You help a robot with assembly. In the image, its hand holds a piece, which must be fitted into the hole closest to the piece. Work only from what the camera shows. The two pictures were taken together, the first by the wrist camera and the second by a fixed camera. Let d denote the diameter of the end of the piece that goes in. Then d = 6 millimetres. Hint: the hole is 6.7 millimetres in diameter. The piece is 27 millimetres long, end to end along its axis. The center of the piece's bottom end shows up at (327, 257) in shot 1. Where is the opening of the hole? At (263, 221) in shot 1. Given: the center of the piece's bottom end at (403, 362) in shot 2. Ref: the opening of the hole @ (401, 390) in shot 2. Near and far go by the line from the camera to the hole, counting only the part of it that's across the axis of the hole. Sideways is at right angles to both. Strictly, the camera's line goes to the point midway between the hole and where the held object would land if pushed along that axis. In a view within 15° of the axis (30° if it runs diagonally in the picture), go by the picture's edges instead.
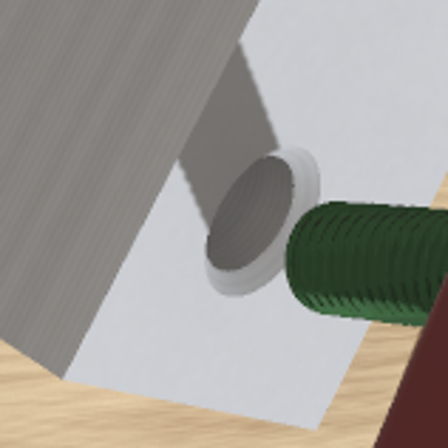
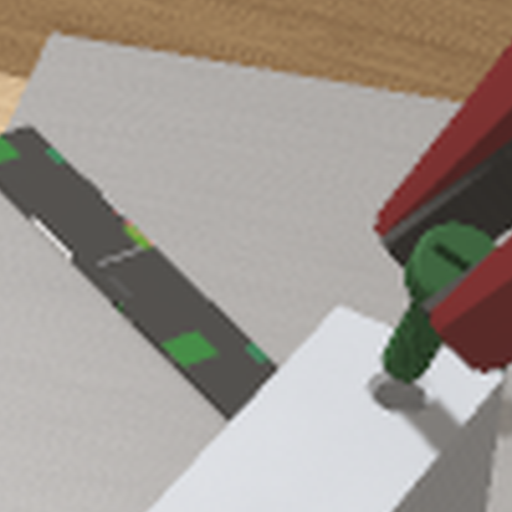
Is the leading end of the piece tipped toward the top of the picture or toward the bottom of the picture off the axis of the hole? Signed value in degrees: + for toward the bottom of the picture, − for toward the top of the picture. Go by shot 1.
14.3
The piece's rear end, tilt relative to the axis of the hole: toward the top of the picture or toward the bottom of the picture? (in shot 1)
Up
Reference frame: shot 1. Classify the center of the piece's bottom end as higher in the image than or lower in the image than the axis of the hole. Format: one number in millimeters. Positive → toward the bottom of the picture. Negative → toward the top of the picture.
0.0
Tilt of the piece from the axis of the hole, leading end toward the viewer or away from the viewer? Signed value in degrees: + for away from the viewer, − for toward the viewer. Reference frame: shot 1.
22.3
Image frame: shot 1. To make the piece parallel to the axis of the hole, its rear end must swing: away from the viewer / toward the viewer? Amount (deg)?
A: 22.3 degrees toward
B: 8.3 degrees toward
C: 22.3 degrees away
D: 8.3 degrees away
C
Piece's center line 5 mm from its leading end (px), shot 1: (387, 263)
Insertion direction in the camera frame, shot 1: [-0.81, -0.33, 0.49]
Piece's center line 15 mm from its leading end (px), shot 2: (435, 309)
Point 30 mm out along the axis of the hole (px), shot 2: (424, 197)
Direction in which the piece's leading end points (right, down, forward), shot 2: [-0.20, 0.49, 0.85]
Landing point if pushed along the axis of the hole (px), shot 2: (400, 390)
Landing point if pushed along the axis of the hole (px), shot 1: (265, 221)
